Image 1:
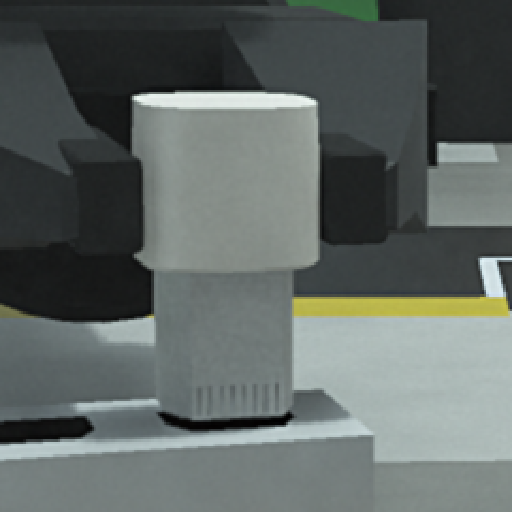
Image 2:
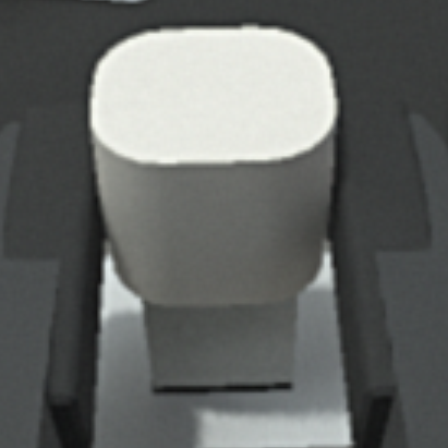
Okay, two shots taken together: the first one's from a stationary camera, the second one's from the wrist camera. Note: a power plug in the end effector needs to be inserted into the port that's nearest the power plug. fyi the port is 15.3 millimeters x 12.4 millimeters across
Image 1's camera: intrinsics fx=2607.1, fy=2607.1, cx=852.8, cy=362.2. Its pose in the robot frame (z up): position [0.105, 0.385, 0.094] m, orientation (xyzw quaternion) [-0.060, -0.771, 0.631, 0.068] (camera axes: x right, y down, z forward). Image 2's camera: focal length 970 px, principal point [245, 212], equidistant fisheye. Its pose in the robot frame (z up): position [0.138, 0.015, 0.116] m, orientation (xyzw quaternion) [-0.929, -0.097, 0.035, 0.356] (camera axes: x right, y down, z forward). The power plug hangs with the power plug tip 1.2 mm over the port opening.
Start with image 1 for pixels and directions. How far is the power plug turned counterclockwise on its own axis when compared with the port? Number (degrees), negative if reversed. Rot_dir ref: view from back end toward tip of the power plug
0
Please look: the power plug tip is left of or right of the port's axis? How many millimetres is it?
left, 0.1 mm
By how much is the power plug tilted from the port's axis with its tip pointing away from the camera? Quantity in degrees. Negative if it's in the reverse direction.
0
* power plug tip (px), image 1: [228, 408]
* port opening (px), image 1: [229, 418]
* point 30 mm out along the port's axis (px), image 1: [224, 167]
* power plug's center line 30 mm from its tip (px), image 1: [225, 156]
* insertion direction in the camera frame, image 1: [-0.03, 0.98, 0.19]
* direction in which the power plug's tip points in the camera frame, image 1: [-0.04, 0.98, 0.19]
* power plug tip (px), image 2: [221, 340]
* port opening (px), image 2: [221, 345]
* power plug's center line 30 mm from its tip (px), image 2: [214, 146]
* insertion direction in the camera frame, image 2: [0.00, 0.67, 0.74]
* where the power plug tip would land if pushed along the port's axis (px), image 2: [222, 346]
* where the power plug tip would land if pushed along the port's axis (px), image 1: [228, 418]
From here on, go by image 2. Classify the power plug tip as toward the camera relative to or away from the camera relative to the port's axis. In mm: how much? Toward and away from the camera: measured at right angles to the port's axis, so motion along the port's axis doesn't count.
toward, 0.1 mm
